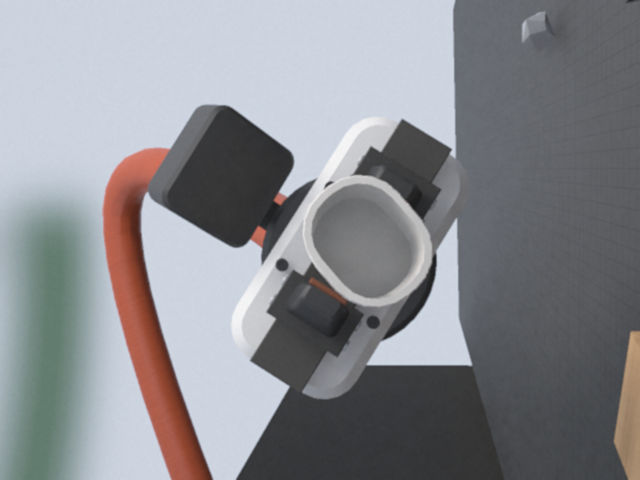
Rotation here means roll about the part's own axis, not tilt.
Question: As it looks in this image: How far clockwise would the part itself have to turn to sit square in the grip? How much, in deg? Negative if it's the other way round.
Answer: -17.4
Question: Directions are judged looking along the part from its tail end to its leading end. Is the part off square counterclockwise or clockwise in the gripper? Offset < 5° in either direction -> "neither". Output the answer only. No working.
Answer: Counterclockwise
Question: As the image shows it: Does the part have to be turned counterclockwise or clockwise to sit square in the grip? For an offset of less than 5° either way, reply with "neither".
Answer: Counterclockwise
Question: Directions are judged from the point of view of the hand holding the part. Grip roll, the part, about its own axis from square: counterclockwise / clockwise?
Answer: Counterclockwise
